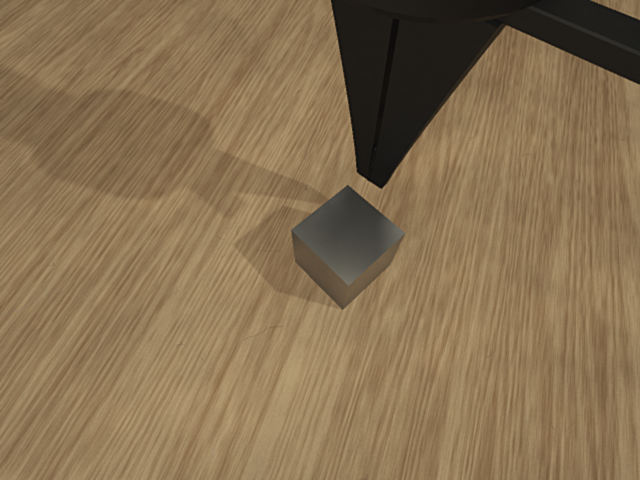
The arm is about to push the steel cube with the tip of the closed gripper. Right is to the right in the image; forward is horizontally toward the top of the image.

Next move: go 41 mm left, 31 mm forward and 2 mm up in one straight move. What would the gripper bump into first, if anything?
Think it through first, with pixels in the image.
Path of the gripper's tip: [371, 179] to [295, 131]
Height above the table: 29 mm to 31 mm
Nothing is in the way.
Answer: Nothing
